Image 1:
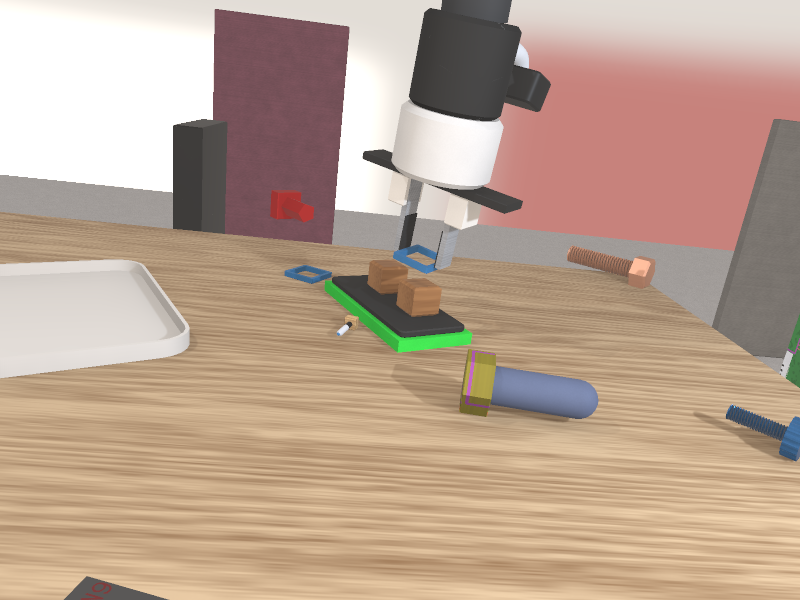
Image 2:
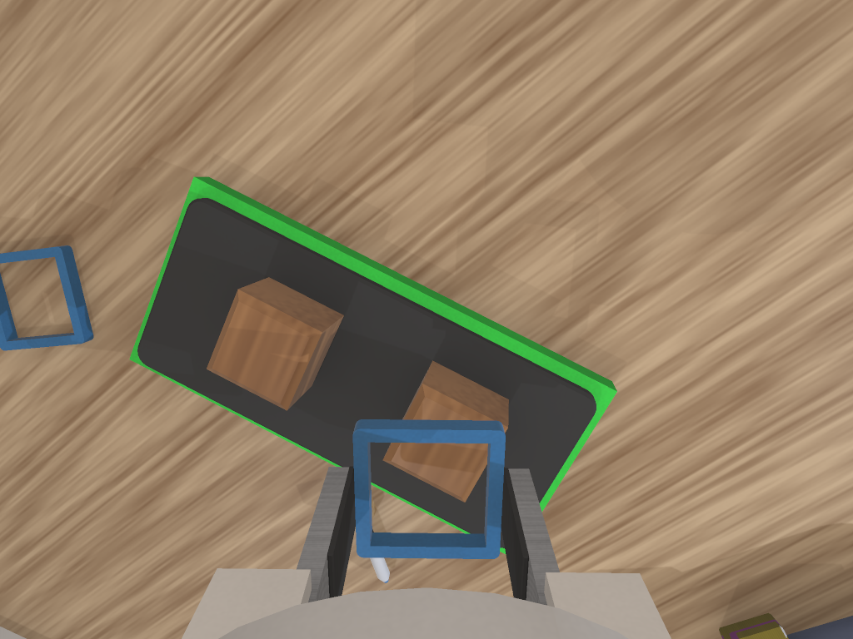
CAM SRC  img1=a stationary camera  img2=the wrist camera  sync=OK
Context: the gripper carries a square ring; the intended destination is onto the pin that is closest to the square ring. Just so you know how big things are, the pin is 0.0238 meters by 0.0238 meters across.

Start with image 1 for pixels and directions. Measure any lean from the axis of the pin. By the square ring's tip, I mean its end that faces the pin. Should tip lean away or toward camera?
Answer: toward
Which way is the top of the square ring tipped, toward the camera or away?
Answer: toward
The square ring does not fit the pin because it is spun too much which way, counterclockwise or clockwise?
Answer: counterclockwise
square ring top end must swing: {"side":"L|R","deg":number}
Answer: {"side":"L","deg":5}
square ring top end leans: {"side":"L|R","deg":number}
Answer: {"side":"R","deg":5}
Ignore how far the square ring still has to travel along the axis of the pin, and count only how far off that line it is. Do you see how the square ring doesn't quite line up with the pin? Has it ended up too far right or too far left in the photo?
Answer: It's ended up too far left.
